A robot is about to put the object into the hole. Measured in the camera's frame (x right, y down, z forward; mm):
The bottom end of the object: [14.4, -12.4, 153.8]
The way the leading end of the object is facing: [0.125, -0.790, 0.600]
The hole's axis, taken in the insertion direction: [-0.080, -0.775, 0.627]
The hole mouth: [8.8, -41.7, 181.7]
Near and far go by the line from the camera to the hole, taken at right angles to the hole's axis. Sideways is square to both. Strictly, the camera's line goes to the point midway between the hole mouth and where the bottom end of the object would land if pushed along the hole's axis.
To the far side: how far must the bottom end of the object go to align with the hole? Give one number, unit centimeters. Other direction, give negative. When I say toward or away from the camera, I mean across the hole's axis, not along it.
0.3

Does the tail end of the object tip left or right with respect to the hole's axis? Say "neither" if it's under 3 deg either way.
left

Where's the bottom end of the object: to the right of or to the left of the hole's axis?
right
